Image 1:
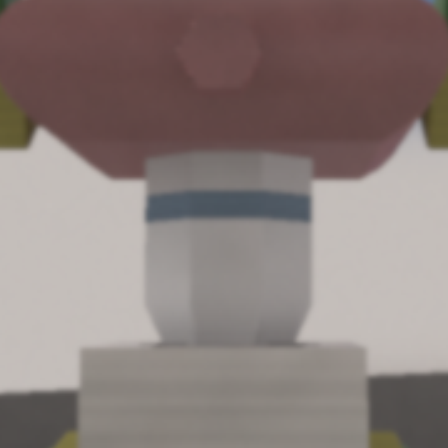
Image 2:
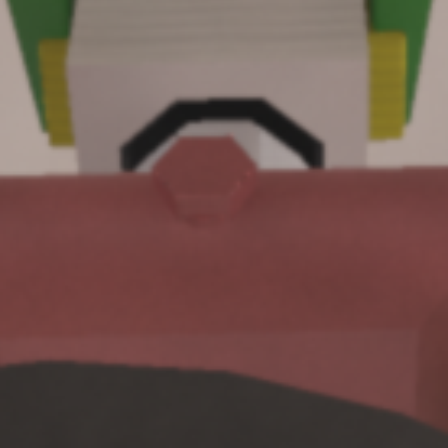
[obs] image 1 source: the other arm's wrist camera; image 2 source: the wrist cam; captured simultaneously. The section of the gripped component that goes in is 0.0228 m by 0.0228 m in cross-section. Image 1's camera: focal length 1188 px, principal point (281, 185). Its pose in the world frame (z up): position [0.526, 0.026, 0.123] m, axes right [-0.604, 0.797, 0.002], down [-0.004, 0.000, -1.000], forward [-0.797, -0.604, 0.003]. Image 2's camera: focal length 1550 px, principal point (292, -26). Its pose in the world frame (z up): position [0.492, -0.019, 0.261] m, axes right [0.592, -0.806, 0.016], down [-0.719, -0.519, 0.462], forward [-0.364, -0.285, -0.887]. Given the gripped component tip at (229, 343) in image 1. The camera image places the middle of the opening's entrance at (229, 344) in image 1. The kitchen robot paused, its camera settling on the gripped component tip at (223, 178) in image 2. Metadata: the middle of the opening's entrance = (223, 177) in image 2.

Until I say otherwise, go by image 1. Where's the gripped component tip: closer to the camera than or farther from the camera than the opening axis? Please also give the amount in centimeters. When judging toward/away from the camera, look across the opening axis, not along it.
0.00 cm
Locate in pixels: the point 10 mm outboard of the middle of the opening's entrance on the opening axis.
(230, 272)
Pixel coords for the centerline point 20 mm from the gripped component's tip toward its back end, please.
(230, 199)
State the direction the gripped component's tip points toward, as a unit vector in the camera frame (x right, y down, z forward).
[0.00, 0.99, -0.11]
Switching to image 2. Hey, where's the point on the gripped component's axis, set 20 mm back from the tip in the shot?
(220, 295)
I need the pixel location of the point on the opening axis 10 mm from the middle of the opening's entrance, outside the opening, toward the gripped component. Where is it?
(221, 233)
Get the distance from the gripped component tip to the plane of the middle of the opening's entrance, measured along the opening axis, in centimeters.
0.01
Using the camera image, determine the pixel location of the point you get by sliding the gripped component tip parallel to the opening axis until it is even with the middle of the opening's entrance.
(223, 177)
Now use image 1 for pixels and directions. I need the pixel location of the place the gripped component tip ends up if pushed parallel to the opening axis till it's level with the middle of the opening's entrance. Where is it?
(229, 344)
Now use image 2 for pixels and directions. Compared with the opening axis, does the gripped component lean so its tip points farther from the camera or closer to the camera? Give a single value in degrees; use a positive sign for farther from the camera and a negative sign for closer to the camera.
0
